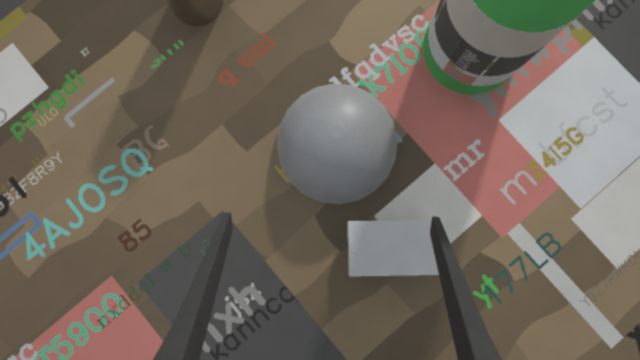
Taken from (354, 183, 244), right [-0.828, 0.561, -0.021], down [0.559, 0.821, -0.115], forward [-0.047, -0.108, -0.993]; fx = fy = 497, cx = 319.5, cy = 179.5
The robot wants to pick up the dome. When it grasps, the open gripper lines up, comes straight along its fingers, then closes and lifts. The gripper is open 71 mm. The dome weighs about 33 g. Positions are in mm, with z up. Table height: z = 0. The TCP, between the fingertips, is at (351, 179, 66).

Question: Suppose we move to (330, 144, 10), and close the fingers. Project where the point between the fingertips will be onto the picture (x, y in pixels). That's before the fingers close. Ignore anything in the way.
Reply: (325, 140)

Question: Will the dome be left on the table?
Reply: No

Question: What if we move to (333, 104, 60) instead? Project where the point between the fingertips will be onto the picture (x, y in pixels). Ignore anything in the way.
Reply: (261, 36)

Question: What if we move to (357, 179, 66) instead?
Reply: (316, 232)

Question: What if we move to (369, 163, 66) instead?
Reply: (266, 213)

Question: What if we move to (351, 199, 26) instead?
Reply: (357, 264)
